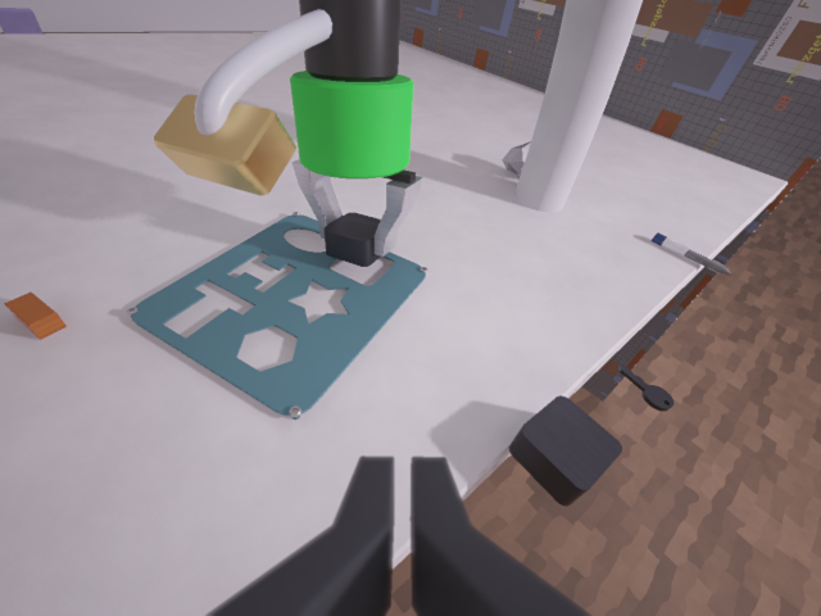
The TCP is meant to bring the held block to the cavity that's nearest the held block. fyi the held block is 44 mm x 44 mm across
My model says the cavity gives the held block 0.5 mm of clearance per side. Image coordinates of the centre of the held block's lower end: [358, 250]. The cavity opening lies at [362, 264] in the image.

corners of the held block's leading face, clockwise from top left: [323, 254], [351, 234], [392, 246], [366, 268]
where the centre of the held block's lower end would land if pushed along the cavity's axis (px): [358, 258]
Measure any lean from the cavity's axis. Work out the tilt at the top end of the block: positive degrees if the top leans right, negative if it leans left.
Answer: -4°
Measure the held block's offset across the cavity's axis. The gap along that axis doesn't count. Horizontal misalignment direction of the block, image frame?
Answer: left
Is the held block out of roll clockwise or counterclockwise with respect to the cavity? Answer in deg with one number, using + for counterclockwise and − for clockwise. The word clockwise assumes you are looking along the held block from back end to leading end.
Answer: 1
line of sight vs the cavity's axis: 53°
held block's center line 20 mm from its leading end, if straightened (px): [359, 231]
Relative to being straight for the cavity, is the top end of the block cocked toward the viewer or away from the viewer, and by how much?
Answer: Away from the viewer, 7°
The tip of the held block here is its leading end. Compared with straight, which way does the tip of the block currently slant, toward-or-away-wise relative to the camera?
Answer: Toward the camera
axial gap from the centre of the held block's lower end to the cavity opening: 8 mm
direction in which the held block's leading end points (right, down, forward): [-0.04, 0.78, 0.62]
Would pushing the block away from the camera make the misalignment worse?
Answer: Yes
